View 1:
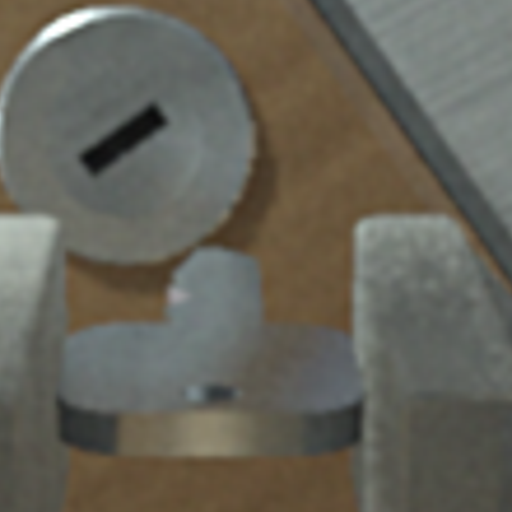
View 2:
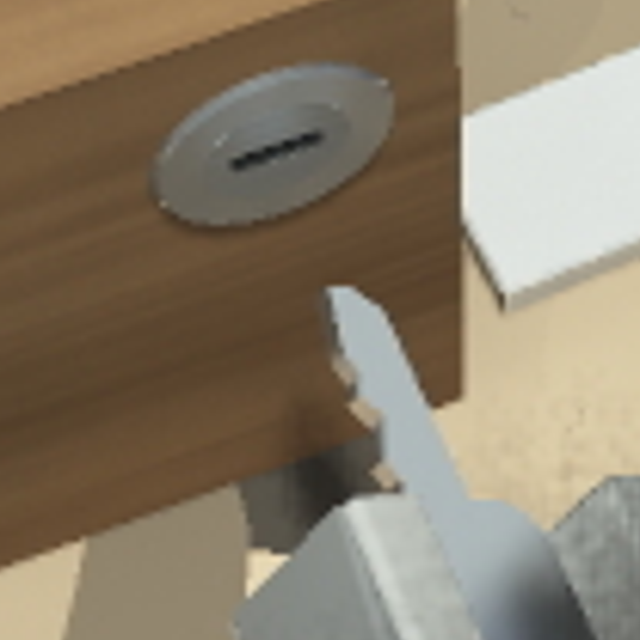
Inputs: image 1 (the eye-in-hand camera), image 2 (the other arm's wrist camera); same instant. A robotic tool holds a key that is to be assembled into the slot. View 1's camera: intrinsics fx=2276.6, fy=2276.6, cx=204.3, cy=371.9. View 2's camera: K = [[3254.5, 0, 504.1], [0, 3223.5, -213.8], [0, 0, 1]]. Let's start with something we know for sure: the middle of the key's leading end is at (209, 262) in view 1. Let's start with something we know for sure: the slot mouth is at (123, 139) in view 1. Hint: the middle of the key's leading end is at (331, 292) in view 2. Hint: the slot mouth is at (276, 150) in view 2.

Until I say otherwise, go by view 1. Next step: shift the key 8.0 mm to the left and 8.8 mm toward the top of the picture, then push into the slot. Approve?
Not yet. Twist the key 36.0° anticlockwise, as seen from its back end. Then make that move, and slide it straight in.
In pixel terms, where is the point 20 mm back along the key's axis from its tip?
(210, 328)
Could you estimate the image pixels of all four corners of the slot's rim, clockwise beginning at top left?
(76, 156), (154, 100), (171, 123), (93, 179)
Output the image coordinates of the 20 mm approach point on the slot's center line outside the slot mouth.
(106, 188)
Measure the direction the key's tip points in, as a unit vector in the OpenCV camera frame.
[0.00, -0.30, 0.95]
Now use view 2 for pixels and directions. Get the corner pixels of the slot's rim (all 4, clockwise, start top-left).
(230, 159), (321, 128), (322, 142), (232, 173)
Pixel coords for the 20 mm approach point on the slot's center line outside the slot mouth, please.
(354, 330)
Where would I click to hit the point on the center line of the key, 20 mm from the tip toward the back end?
(414, 476)
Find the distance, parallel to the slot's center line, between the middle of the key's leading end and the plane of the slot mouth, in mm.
9.4 mm
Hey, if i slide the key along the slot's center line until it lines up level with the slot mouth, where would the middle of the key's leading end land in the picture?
(296, 210)
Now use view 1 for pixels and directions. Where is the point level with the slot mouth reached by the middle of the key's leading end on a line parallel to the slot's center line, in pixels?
(212, 236)
